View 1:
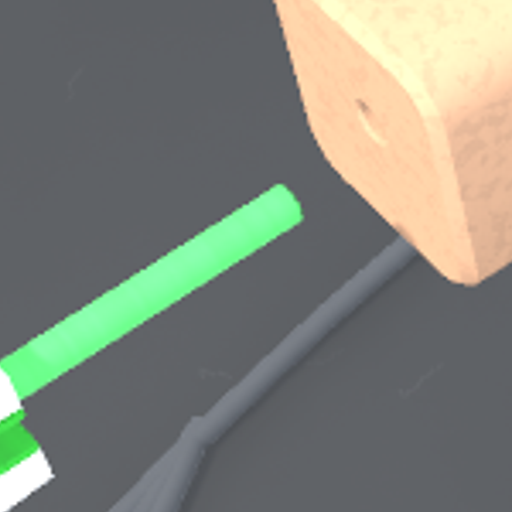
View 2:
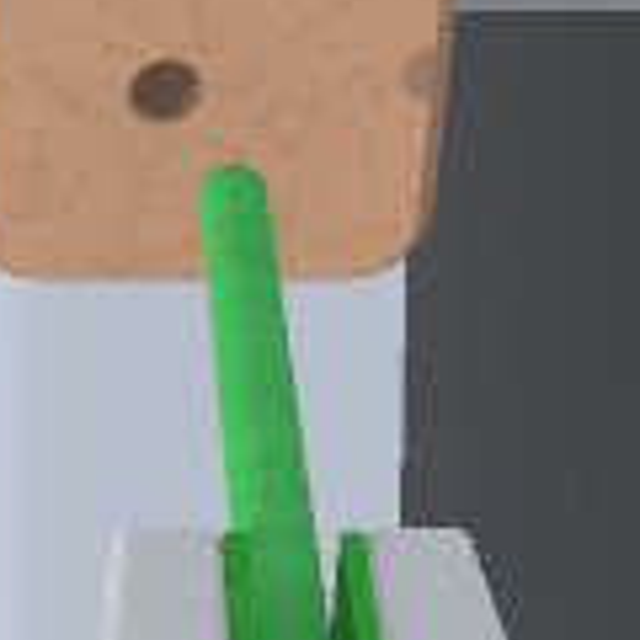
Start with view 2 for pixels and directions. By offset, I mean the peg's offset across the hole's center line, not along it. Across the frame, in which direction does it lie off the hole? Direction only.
right

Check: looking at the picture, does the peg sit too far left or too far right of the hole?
Too far right

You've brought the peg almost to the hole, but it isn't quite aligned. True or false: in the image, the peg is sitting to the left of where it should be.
False
